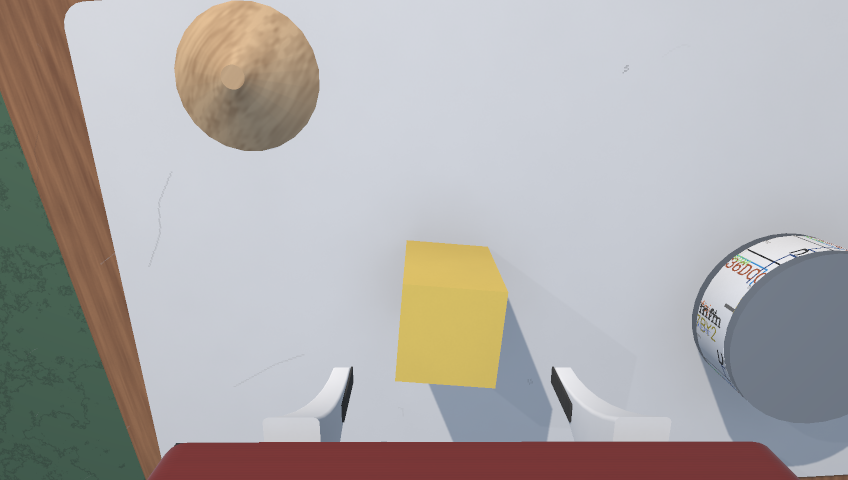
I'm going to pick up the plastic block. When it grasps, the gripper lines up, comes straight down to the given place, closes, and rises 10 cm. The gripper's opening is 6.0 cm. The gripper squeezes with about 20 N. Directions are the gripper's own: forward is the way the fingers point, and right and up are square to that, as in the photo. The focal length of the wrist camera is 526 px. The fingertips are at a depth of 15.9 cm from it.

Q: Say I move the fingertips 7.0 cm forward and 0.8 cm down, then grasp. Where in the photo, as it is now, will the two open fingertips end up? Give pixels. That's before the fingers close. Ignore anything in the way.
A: [373, 308] and [511, 308]

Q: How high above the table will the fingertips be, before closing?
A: 4.1 cm

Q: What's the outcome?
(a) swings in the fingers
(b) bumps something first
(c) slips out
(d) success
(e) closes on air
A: d
